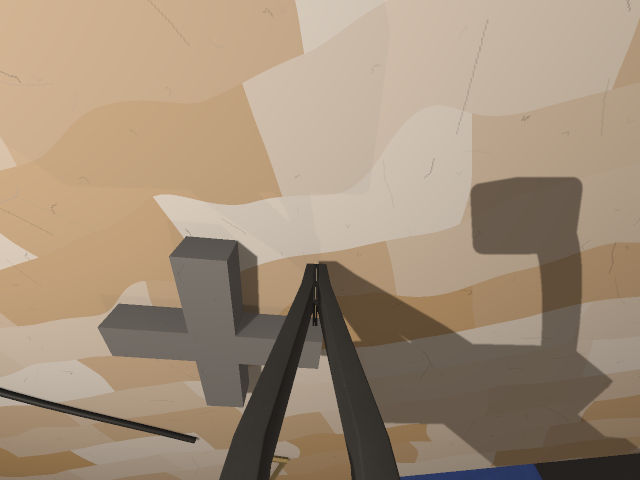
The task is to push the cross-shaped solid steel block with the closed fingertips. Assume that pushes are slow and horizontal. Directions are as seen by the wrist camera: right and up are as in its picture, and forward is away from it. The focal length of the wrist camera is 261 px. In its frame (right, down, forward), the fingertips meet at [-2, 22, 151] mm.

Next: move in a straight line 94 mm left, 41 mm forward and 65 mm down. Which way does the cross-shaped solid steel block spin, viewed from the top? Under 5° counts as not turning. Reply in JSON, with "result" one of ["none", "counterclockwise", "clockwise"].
{"result": "none"}
